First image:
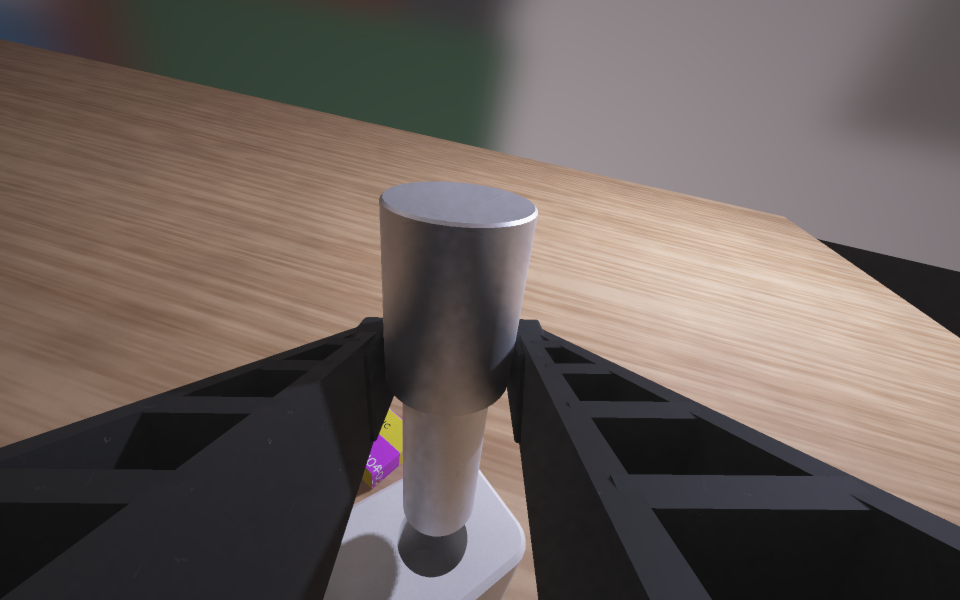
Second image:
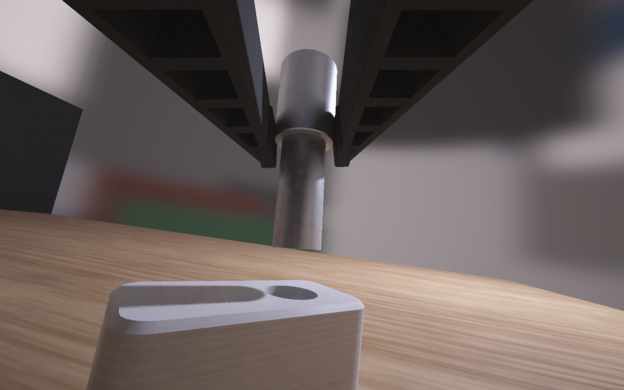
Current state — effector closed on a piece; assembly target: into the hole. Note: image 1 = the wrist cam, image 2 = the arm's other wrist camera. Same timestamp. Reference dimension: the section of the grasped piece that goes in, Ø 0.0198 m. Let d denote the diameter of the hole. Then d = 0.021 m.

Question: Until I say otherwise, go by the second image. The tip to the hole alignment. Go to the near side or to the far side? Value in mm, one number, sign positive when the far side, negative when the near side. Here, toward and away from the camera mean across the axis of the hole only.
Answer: -2.0
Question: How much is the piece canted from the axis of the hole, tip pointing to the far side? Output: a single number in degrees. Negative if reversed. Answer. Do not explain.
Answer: -3.6
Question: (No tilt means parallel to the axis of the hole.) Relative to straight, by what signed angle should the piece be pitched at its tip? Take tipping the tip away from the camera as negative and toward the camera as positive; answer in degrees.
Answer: -3.6°
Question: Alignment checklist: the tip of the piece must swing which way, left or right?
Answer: left
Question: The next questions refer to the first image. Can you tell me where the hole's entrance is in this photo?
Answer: (432,536)
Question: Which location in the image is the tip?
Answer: (438,499)
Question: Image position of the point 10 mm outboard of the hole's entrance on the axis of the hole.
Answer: (436,519)
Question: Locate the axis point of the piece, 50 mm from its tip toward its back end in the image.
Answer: (448,358)
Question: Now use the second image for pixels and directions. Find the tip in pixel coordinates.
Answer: (296,248)
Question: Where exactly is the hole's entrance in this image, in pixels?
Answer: (291,292)
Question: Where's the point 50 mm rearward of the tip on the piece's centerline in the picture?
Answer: (304,135)
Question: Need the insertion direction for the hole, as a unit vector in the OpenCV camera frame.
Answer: [-0.13, 0.98, -0.16]
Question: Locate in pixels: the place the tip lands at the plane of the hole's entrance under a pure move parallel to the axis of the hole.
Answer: (291,290)
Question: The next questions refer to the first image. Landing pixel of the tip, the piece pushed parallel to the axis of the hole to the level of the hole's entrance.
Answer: (433,529)
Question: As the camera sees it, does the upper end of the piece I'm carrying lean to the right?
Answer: No
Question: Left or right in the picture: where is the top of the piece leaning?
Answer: Left
